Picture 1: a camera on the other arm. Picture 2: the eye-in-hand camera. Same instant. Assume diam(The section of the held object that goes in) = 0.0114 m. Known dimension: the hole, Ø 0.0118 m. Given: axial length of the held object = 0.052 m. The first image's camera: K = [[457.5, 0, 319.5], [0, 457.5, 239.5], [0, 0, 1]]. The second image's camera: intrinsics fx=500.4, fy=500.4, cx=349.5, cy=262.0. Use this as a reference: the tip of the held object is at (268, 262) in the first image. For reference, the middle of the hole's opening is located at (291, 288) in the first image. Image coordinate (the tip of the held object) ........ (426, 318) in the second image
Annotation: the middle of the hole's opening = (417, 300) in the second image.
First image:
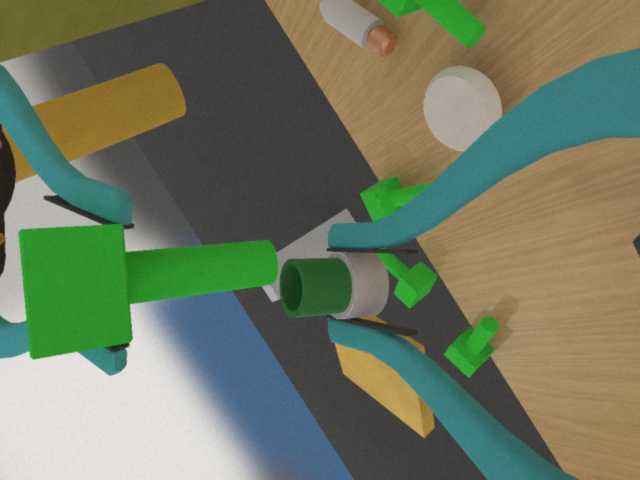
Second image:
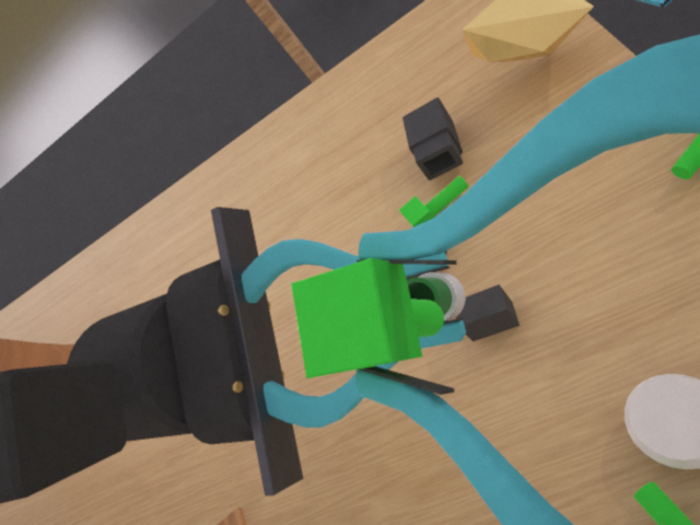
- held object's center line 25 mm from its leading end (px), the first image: (166, 273)
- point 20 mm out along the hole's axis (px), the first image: (213, 292)
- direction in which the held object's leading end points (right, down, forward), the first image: [0.86, -0.08, 0.51]
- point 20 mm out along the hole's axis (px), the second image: (392, 303)
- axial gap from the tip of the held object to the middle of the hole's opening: 4.8 mm
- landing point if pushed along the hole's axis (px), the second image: (432, 317)
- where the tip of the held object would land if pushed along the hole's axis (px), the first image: (285, 261)
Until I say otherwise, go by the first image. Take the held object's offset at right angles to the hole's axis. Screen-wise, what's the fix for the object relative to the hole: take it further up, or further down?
Take it further down on the screen.
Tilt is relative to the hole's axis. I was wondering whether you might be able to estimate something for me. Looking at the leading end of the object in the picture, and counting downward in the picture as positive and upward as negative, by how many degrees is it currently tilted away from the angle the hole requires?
-4°
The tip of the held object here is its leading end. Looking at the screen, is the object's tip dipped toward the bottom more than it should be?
No
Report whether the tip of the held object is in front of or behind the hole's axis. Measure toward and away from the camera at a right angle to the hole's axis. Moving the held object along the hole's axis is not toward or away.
behind
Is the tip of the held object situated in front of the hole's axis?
no
